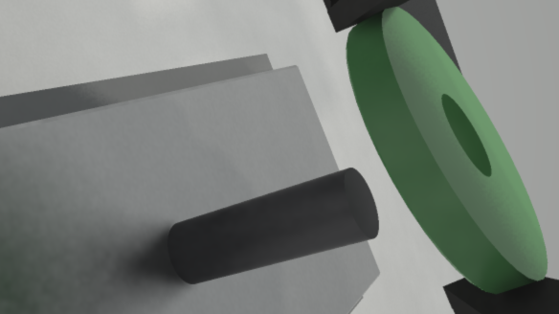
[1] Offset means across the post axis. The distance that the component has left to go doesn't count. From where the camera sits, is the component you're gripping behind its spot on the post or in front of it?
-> In front
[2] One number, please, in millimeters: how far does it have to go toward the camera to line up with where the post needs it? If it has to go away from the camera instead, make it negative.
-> -0.6 mm
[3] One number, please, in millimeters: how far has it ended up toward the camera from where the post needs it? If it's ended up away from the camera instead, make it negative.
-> +0.6 mm
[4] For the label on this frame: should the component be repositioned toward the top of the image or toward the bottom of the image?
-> Bottom
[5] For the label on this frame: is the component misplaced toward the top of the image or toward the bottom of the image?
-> Top
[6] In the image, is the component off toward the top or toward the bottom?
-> Top
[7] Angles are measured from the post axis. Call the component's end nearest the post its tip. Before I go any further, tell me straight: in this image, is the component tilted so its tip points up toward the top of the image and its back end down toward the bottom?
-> No
